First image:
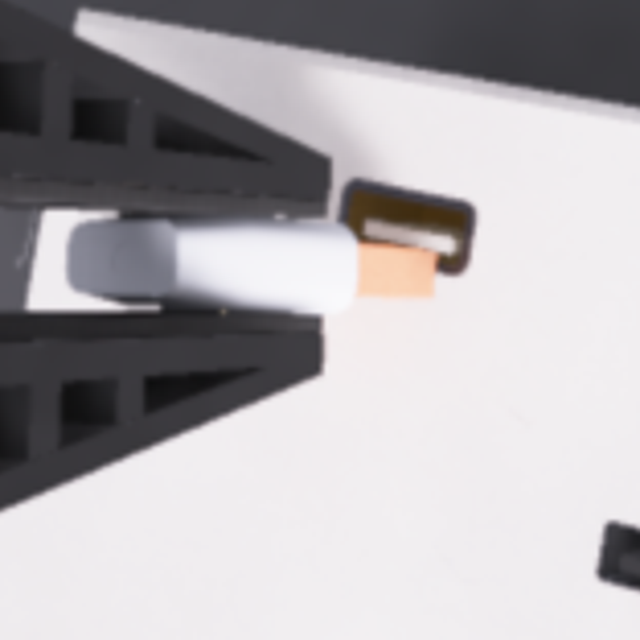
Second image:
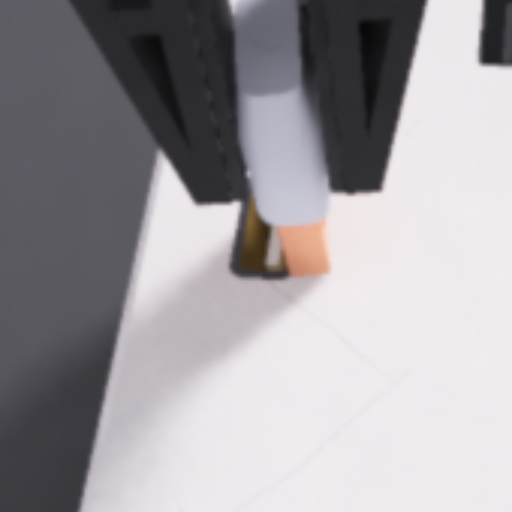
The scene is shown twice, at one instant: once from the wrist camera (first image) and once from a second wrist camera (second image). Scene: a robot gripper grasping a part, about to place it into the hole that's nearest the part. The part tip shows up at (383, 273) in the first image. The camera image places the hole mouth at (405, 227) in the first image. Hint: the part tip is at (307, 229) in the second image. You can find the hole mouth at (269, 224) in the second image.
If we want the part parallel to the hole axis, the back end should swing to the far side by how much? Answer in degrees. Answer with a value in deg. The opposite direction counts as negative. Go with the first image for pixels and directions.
-5

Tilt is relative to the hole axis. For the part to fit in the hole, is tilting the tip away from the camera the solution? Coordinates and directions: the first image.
Yes

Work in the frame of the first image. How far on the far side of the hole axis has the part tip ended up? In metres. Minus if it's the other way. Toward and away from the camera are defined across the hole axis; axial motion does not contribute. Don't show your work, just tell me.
0.0016

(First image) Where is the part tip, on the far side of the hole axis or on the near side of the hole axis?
Far side

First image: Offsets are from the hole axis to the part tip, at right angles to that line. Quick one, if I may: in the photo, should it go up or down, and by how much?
Up, 4.3 mm

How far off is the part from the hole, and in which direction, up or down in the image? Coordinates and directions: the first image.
4.3 mm down

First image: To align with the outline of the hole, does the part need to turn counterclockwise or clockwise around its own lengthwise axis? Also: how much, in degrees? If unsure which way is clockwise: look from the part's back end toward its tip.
9 degrees clockwise

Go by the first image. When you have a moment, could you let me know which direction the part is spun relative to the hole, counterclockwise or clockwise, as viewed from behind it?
Counterclockwise
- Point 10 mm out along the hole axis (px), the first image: (338, 223)
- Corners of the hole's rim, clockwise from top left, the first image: (352, 188), (468, 212), (458, 266), (343, 241)
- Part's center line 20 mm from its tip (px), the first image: (220, 263)
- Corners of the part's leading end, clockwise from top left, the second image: (284, 185), (325, 181), (331, 275), (290, 278)
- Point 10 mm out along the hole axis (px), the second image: (257, 163)
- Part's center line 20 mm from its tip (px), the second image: (282, 114)
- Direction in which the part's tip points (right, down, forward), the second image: [0.02, 0.36, 0.93]
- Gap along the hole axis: 0.0007 m
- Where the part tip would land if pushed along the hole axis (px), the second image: (308, 233)
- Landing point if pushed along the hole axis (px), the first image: (388, 273)

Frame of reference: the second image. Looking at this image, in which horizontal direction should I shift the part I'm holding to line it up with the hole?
To the left.

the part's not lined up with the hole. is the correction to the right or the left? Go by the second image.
to the left
